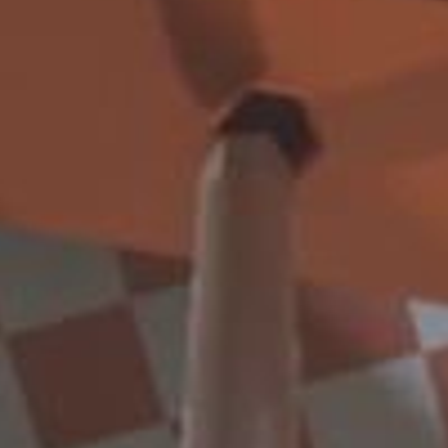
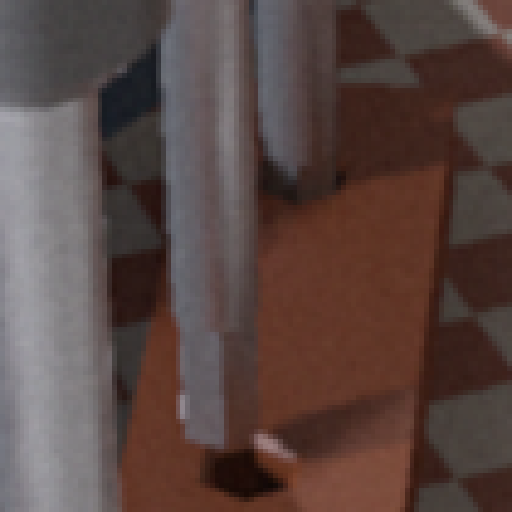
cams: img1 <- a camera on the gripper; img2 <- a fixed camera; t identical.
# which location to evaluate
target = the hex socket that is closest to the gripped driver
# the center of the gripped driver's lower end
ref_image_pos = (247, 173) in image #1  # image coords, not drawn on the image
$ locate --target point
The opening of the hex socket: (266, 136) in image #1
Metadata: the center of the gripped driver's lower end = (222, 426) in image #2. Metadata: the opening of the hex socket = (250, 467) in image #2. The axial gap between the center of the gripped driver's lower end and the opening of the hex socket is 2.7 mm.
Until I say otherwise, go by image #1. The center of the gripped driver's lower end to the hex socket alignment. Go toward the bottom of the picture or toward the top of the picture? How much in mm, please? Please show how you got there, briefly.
Tip at (247, 173), hex socket at (266, 136)
Gap along the axis ≈ 2.7 mm
Pushed straight in, it lands at (247, 163)
Its miss has a component of 26.5 px toward the bottom of the picture
Scale that way ≈ 15.12 px/mm
Offset = 26.5 / 15.12 = 1.8 mm
Answer: Up, 1.8 mm
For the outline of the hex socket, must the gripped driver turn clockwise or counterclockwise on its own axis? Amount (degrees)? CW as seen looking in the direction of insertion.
Clockwise, 11 degrees
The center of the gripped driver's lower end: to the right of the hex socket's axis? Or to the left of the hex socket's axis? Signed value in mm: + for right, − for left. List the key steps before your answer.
Tip at (247, 173), hex socket at (266, 136)
Gap along the axis ≈ 2.7 mm
Pushed straight in, it lands at (247, 163)
Its miss has a component of 19.0 px left
Scale that way ≈ 15.44 px/mm
Offset = 19.0 / 15.44 = 1.2 mm
Answer: -1.2
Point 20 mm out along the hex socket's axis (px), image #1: (266, 217)
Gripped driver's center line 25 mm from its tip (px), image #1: (244, 280)
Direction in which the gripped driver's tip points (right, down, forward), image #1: [0.00, -0.37, 0.93]
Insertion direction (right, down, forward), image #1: [0.00, -0.37, 0.93]
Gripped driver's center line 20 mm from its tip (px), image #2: (211, 182)
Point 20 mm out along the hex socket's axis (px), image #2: (240, 224)
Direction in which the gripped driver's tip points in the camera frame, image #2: [0.04, 0.88, 0.46]
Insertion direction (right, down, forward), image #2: [0.04, 0.88, 0.46]
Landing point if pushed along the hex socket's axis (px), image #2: (223, 458)
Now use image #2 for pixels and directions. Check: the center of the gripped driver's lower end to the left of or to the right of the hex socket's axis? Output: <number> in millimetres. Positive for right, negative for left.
-1.8
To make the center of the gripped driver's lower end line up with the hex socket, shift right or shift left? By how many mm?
Right, 1.8 mm
